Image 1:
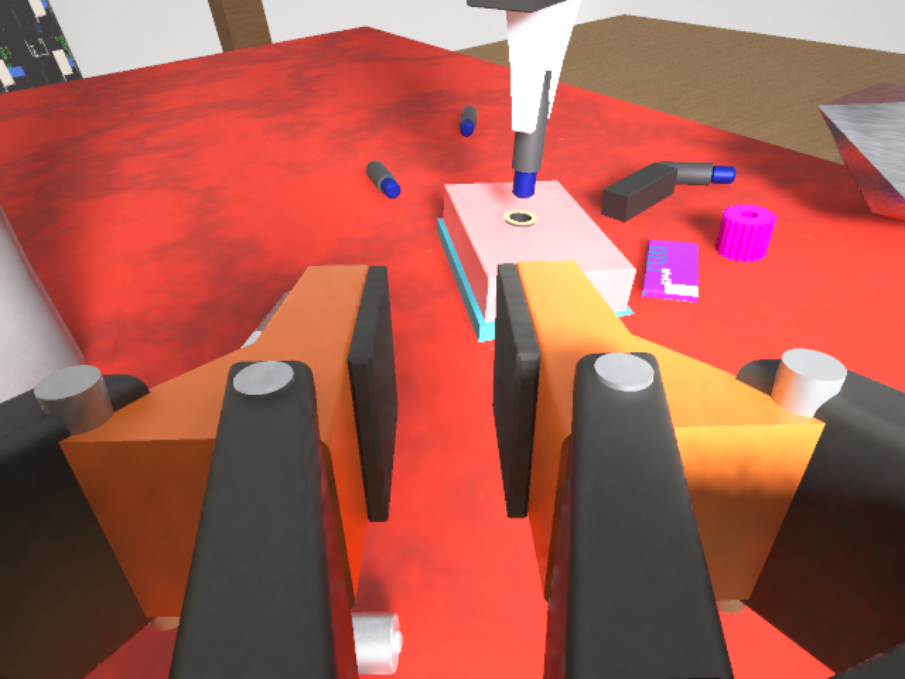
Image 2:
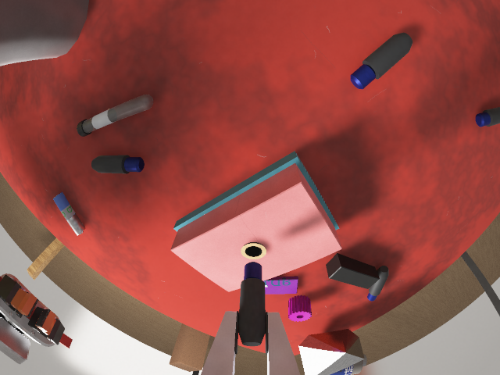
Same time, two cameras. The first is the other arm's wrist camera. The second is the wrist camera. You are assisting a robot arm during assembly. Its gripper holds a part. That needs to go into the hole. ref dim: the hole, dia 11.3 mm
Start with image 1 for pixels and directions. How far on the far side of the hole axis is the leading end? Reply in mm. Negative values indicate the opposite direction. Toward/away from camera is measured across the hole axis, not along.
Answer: 0.0
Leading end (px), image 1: [522, 195]
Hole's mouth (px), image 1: [520, 217]
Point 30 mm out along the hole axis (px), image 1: [527, 157]
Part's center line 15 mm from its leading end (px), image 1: [526, 165]
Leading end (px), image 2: [253, 265]
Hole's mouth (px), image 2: [253, 251]
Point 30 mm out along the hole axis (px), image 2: [252, 291]
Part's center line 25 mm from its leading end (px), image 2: [252, 300]
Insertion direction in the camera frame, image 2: [0.01, -0.53, 0.85]
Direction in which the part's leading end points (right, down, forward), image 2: [0.01, -0.53, 0.85]
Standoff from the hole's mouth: 11.3 mm
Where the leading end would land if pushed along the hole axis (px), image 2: [253, 251]
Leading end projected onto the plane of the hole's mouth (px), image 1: [520, 217]
